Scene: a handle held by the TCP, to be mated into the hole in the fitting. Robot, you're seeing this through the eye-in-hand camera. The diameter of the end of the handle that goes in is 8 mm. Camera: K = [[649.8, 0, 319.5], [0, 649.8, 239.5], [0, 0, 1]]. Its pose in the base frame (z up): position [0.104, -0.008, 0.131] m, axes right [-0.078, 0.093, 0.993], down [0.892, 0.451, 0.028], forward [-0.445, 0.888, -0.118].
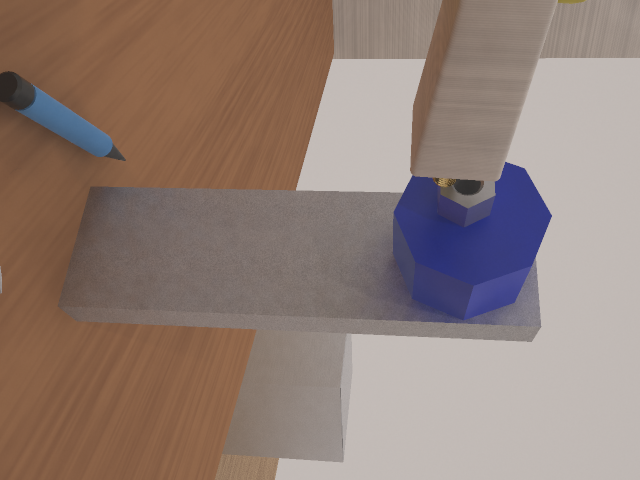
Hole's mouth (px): (467,181)
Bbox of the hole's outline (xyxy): [453, 170, 481, 193]
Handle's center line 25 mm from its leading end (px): (456,136)
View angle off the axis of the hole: 32°
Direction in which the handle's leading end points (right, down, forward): [0.04, 0.38, 0.93]
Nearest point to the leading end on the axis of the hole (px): (468,178)
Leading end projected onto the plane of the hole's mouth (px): (443,180)
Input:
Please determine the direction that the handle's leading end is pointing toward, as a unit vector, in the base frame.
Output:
[-0.08, 0.99, -0.06]
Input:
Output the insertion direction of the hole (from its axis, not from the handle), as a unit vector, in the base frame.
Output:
[0.00, 1.00, 0.00]
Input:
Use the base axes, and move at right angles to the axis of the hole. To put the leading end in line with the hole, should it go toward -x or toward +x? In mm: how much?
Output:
+x, 0.2 mm
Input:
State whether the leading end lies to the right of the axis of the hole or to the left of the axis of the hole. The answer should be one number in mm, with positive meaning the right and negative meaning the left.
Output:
-7.4
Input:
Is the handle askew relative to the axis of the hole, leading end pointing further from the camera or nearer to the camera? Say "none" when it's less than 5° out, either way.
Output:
none
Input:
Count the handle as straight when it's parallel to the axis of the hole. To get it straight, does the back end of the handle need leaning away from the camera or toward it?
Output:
Away from the camera
